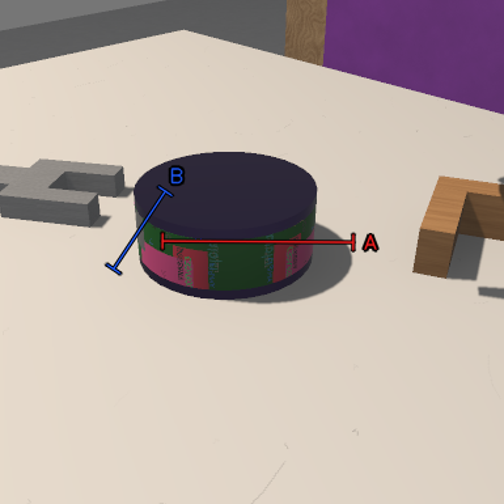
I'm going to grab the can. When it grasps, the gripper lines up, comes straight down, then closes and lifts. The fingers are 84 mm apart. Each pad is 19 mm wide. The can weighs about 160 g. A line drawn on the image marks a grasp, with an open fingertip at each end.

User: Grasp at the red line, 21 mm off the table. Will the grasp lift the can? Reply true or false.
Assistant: false
